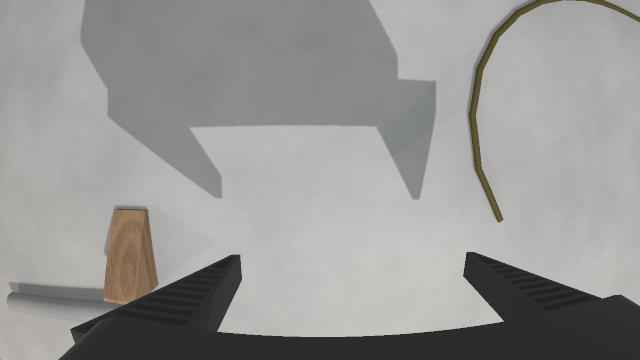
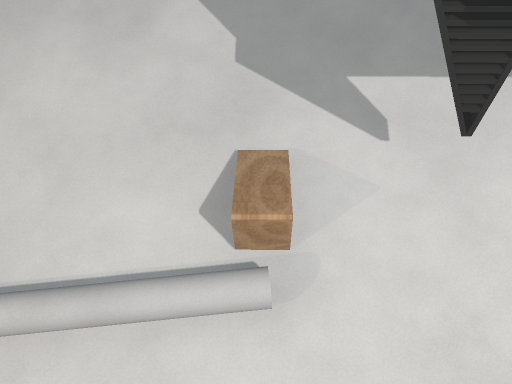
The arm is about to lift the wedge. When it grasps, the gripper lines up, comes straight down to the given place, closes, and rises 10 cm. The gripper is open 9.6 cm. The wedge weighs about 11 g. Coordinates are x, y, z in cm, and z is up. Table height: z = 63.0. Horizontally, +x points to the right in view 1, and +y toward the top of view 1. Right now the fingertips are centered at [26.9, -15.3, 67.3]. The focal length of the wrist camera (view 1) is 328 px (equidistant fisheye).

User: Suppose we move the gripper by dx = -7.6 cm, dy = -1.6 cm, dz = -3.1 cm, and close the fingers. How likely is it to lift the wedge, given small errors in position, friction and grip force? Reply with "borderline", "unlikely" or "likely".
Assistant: unlikely

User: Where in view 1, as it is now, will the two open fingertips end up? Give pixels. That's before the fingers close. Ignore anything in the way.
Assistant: [131, 263] and [295, 274]

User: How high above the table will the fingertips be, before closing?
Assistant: 1.2 cm

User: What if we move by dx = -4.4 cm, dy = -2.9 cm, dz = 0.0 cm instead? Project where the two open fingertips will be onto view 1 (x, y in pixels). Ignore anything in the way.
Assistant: [159, 316] and [364, 327]

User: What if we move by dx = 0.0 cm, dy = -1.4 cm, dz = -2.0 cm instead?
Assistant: [252, 277] and [445, 274]

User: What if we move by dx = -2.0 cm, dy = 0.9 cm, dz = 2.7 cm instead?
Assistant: [168, 269] and [448, 272]

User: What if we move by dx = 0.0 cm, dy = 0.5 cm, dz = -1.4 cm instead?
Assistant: [246, 244] and [453, 242]
